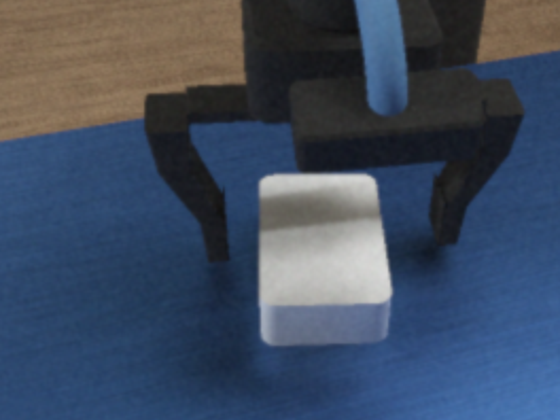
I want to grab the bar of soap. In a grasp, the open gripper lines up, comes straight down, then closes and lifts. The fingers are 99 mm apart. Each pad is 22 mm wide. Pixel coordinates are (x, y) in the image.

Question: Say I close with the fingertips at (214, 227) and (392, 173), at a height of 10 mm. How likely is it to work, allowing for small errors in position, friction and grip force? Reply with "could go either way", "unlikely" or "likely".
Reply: could go either way
